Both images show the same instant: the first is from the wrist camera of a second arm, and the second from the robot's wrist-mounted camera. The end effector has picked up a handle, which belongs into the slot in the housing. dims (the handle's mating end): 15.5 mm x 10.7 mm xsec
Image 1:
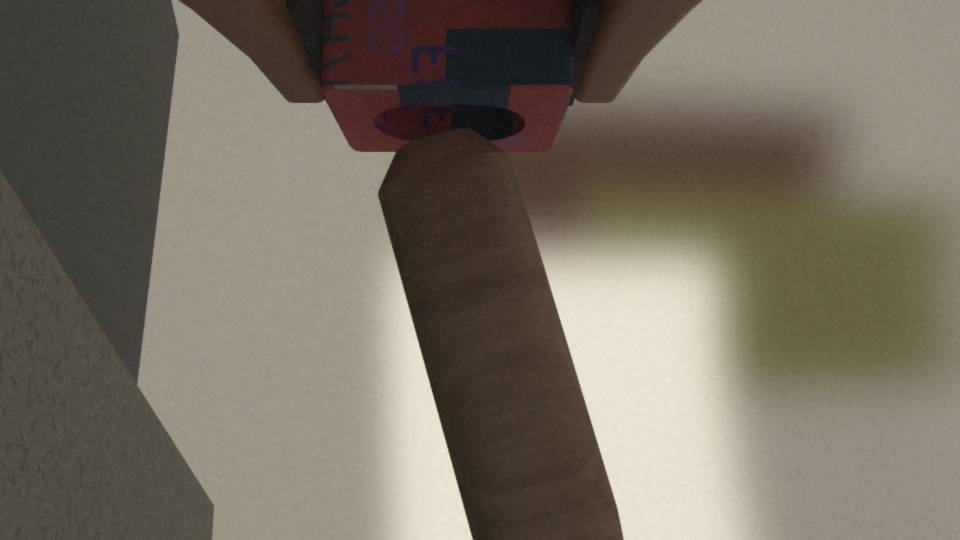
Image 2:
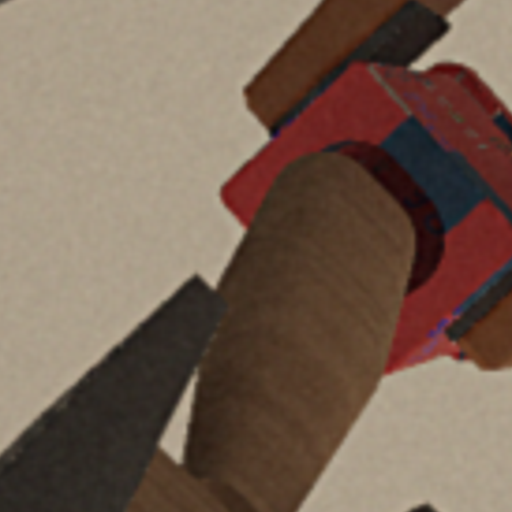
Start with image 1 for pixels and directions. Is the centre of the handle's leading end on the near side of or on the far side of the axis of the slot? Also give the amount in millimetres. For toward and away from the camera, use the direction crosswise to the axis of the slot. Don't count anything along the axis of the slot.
1 mm to the far side

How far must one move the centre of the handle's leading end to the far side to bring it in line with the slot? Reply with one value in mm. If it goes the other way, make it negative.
-1

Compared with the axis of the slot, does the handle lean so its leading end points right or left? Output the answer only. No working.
Left

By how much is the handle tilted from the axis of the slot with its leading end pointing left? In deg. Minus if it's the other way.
16

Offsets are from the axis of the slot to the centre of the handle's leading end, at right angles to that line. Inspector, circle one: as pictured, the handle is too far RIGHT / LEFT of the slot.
Left

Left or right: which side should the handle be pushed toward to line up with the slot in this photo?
right

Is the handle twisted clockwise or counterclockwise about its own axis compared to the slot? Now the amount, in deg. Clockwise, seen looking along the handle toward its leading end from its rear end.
1 degree clockwise

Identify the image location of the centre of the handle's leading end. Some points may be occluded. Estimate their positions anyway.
x=435, y=143

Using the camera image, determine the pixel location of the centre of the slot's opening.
x=449, y=124

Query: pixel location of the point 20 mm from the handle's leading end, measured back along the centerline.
x=484, y=313

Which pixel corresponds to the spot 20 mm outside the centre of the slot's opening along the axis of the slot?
x=448, y=302

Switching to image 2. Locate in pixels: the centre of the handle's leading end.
x=345, y=214

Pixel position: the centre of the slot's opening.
x=369, y=219

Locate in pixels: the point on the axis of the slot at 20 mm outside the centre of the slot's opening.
x=309, y=224

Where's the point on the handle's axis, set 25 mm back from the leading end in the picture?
x=320, y=279

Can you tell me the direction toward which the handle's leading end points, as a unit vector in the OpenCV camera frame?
[-0.04, -0.31, 0.95]

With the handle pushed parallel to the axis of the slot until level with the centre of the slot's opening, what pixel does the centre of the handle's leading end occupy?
x=351, y=214

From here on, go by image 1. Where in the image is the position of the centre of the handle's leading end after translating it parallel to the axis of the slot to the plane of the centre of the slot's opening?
x=435, y=127

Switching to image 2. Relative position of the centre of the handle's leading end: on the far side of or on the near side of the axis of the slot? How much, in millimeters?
2 mm to the far side
